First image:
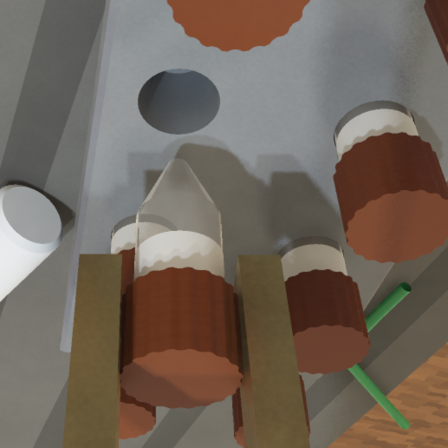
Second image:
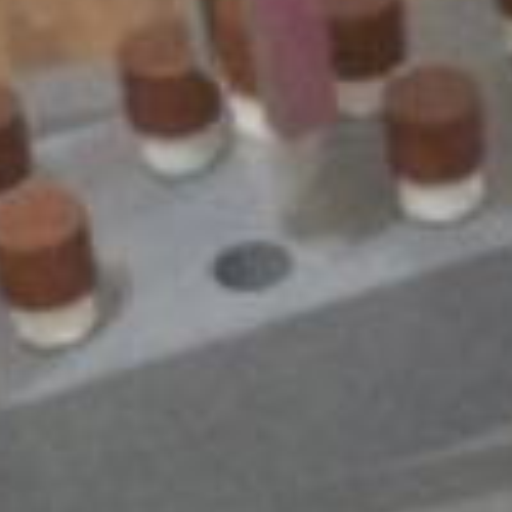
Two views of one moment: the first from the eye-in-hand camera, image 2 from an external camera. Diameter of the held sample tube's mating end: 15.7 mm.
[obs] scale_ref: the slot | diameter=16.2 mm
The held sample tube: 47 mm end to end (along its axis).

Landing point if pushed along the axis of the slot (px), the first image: [177, 136]
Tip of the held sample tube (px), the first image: [177, 165]
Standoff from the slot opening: 9 mm
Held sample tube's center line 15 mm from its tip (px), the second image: [279, 148]
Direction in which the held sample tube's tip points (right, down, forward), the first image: [0.00, -0.77, 0.63]
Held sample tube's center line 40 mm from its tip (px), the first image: [180, 342]
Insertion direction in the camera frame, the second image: [0.07, 0.68, 0.73]

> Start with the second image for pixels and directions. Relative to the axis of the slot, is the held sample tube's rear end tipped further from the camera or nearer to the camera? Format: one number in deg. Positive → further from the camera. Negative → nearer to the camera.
+1
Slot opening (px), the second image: [252, 266]
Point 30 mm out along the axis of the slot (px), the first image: [180, 214]

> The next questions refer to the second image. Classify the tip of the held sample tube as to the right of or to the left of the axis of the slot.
Right
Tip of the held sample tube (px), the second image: [285, 213]
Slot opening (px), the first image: [178, 102]
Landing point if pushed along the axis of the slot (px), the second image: [290, 249]

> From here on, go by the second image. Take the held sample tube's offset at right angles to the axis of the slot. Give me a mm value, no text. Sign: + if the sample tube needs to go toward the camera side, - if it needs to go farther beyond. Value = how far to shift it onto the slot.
4

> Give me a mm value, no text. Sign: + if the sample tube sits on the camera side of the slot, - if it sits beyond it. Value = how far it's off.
-4

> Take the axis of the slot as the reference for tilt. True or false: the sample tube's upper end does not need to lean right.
true

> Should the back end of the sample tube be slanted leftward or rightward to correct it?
It should be slanted leftward.
